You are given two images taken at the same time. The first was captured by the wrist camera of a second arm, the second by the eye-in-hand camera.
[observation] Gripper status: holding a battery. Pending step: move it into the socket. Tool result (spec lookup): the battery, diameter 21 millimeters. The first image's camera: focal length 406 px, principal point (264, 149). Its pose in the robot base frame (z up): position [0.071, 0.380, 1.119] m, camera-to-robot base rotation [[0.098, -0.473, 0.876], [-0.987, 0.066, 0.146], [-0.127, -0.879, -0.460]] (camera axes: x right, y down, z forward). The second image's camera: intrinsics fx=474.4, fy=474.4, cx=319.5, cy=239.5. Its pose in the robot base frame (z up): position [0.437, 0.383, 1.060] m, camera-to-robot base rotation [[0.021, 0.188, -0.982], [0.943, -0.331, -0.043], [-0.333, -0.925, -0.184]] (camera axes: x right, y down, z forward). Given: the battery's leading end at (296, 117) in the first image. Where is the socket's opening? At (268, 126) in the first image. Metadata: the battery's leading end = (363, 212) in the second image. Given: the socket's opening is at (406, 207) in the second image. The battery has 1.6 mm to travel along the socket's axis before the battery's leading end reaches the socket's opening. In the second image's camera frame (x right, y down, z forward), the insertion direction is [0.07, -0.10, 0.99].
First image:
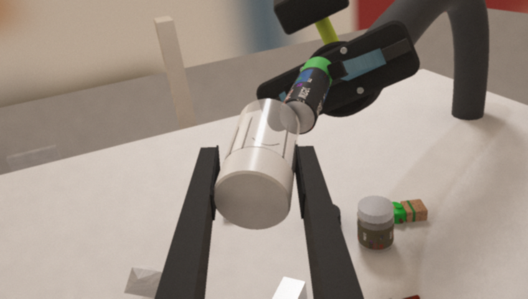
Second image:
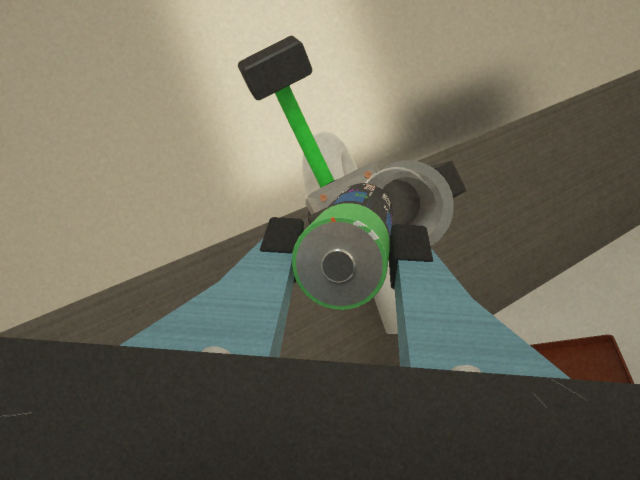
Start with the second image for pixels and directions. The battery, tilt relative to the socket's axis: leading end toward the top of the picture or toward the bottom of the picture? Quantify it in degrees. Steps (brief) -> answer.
Leading end at (363, 212)
50 mm back along its center line: (348, 243)
If it were straight, that would be at (368, 220)
The difference has a component of 23.9 px toward the bottom of the picture
At about 3.9 px/mm, that's 23.9 / 3.9 = 6.1 mm
Its rear end leans asin(6.1 / 50) = 7° that way, so its leading end points toward the top of the picture
Answer: up, 7 deg
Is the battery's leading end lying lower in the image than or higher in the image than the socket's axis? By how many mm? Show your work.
Leading end at (363, 212), socket at (406, 207)
Gap along the axis ≈ 1.6 mm
Pushed straight in, it lands at (363, 212)
Its miss has a component of 5.1 px toward the bottom of the picture
Scale that way ≈ 2.78 px/mm
Offset = 5.1 / 2.78 = 1.8 mm
Answer: lower, 1.8 mm
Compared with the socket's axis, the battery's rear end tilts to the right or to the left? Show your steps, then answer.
Leading end at (363, 212)
50 mm back along its center line: (348, 243)
If it were straight, that would be at (368, 220)
The difference has a component of 19.6 px to the left
At about 3.93 px/mm, that's 19.6 / 3.93 = 5.0 mm
Its rear end leans asin(5.0 / 50) = 6° that way, so its leading end points to the right
Answer: left
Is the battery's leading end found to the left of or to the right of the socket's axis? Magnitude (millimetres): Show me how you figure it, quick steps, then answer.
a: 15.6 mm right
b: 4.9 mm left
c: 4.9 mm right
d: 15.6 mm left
Leading end at (363, 212), socket at (406, 207)
Gap along the axis ≈ 1.6 mm
Pushed straight in, it lands at (363, 212)
Its miss has a component of 43.5 px to the left
Scale that way ≈ 2.79 px/mm
Offset = 43.5 / 2.79 = 15.6 mm
Answer: d
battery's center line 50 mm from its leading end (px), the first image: (313, 82)
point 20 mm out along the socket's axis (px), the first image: (273, 107)
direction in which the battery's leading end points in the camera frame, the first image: [-0.28, 0.50, -0.82]
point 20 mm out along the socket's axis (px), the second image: (414, 208)
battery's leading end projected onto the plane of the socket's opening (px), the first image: (296, 119)
